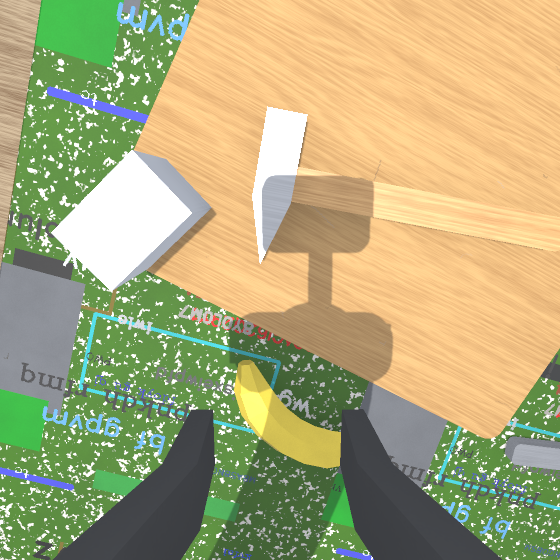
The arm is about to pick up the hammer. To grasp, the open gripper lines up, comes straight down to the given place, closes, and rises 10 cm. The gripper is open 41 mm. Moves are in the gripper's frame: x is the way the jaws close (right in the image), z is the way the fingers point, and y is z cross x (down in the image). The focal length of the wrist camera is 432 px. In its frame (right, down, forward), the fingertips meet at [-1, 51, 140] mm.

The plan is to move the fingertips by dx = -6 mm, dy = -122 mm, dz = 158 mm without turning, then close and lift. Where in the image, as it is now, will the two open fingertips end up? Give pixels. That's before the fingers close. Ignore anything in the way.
[235, 117] and [300, 118]

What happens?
A finger hits the hammer on the way in.
